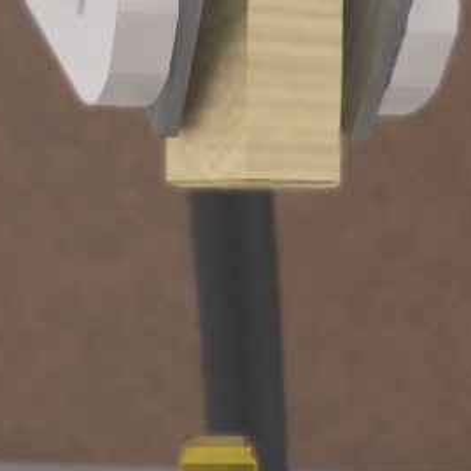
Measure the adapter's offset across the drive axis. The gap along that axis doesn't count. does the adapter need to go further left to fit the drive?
yes
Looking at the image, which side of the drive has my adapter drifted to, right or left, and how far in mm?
Right, 2.9 mm
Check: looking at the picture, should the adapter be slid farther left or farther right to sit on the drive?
Farther left
